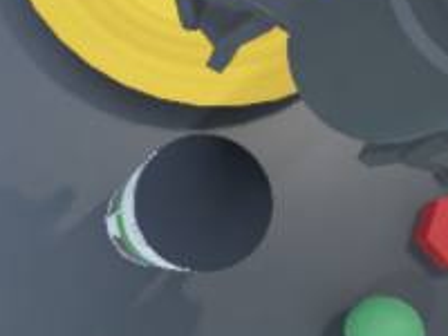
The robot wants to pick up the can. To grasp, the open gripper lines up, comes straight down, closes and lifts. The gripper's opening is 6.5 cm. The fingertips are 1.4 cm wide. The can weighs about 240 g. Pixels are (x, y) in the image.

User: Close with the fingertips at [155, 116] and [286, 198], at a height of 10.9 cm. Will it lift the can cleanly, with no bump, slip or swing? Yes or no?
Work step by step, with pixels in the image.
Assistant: Way in: clear.
The fingers overlap it by 2.5 cm from their tips.
They meet a corner or a slope.
That's too steep for friction to hold.
Answer: No
